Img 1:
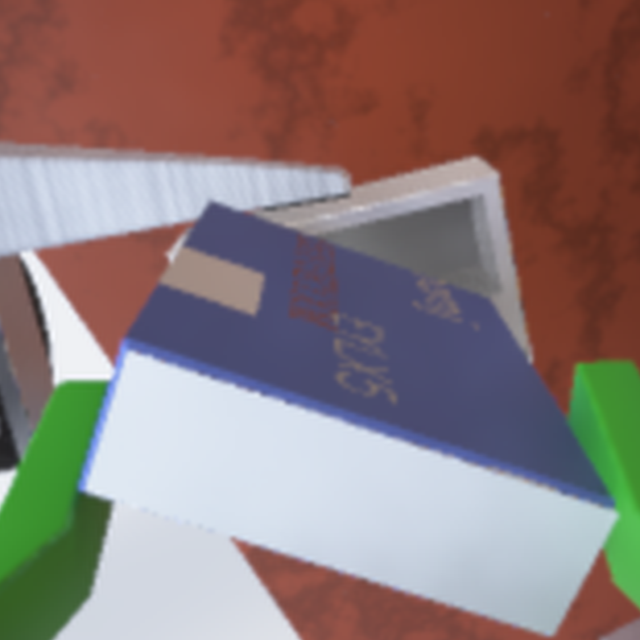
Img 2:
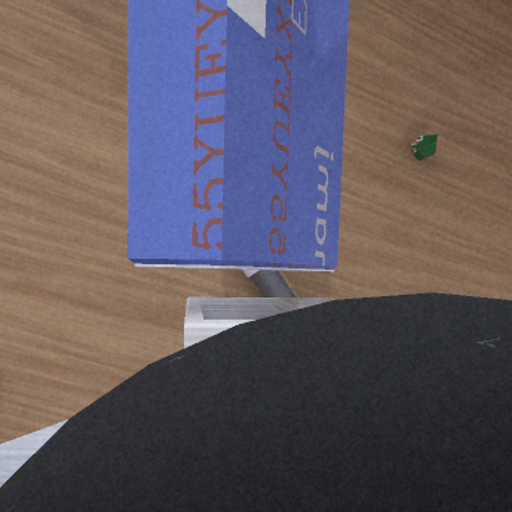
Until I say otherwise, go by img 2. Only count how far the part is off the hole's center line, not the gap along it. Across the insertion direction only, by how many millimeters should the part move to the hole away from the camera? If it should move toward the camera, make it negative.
+4 mm

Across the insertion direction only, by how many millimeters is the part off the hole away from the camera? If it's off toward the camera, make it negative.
-4 mm
